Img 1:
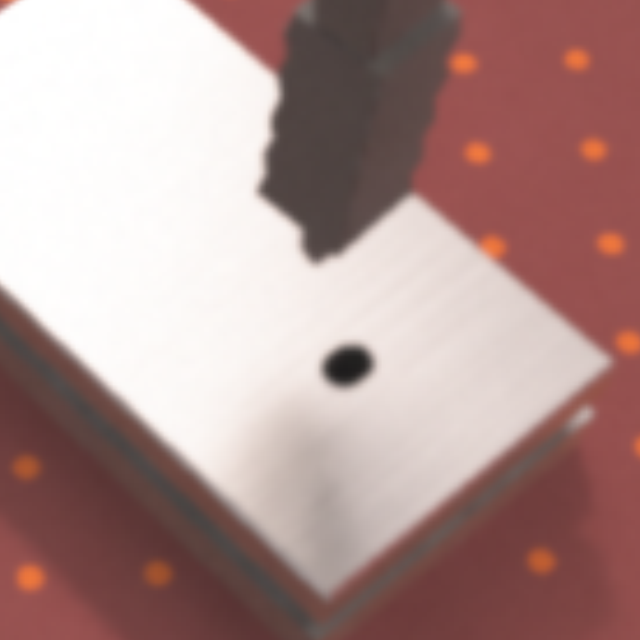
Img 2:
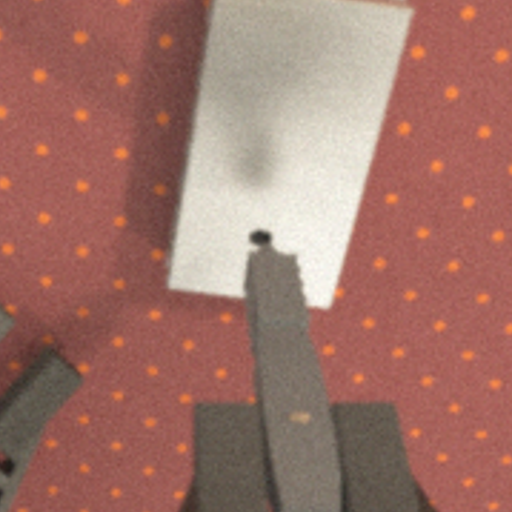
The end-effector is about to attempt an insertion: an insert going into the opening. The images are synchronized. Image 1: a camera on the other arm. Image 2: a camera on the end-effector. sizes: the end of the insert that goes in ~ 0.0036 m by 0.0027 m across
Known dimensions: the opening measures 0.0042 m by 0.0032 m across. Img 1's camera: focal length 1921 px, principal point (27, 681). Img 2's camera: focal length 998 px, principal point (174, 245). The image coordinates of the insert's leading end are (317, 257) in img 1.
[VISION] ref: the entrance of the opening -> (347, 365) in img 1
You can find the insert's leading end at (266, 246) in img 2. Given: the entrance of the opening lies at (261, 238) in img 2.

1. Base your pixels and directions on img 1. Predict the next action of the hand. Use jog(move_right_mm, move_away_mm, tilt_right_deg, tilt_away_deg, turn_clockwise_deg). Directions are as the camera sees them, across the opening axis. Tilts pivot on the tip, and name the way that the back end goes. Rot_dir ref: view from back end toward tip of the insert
jog(3.9, -2.0, -1, 0, 4)
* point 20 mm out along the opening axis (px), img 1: (389, 198)
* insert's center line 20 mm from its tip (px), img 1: (365, 62)
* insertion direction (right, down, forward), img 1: [0.01, 0.40, 0.92]
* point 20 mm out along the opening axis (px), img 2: (269, 304)
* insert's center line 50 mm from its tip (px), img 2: (300, 470)
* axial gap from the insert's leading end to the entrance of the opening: 0.0097 m
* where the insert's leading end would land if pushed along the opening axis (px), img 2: (262, 216)
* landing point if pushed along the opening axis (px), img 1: (301, 333)

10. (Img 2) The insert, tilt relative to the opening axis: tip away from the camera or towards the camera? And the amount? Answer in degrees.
towards, 1.1 degrees
